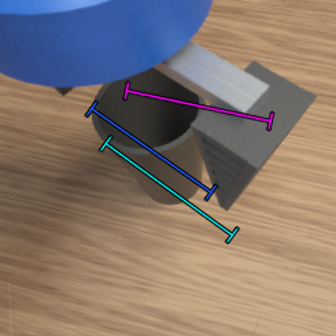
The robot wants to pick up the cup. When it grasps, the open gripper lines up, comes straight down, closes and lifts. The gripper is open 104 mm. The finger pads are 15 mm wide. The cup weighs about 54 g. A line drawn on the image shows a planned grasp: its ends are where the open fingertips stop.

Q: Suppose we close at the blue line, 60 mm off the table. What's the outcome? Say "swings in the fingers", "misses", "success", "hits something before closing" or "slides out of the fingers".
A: success
